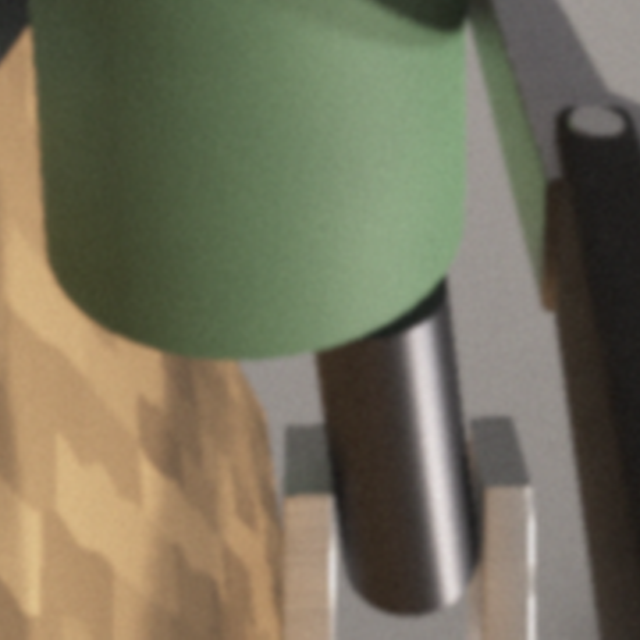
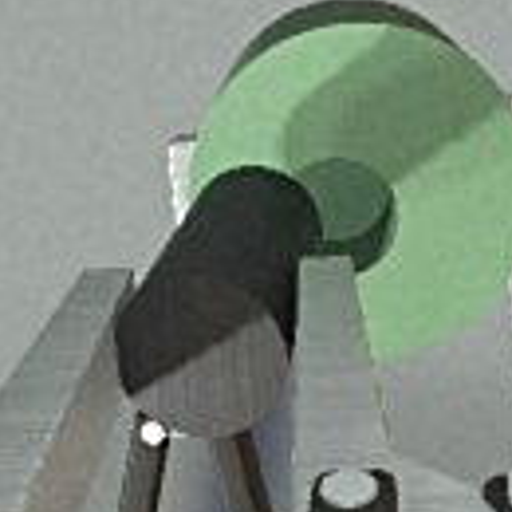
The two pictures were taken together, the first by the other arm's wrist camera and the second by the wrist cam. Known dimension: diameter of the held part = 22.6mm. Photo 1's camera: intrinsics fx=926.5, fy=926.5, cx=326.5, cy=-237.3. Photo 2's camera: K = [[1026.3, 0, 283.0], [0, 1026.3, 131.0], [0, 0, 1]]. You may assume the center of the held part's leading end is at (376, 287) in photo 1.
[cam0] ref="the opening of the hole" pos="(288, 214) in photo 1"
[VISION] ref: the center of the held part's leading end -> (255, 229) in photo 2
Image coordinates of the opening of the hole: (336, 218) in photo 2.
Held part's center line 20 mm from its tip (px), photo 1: (391, 403)
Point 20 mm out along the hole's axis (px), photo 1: (290, 333)
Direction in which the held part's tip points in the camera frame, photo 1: [-0.12, -0.99, -0.10]
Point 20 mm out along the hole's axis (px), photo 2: (339, 254)
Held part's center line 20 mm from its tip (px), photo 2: (234, 276)
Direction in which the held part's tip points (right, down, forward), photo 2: [0.13, -0.27, 0.95]
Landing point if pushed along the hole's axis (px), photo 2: (260, 203)
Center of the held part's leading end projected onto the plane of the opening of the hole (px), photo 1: (376, 196)
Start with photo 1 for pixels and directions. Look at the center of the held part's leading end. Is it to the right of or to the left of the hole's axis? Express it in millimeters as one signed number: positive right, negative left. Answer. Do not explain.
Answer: 14
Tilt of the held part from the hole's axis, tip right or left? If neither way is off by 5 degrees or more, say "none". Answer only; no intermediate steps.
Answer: Left
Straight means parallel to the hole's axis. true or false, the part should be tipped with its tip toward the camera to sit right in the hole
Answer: true
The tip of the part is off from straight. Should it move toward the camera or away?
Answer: toward
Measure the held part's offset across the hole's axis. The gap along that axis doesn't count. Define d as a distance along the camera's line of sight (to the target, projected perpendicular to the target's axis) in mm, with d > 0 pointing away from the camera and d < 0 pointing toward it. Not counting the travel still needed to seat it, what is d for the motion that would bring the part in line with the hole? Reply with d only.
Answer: -4
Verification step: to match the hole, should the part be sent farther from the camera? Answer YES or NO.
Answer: NO
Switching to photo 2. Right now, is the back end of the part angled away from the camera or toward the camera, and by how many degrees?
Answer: Away from the camera, 4 degrees
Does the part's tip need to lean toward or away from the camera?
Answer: It needs to lean away from the camera.
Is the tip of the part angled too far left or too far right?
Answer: Too far right
